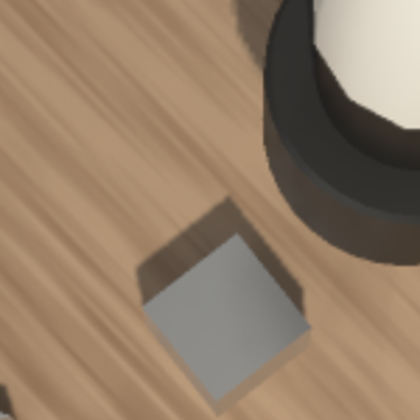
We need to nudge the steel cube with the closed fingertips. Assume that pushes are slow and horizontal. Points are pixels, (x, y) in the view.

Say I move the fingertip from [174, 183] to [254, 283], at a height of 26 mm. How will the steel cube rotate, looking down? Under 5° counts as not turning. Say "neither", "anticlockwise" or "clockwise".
clockwise
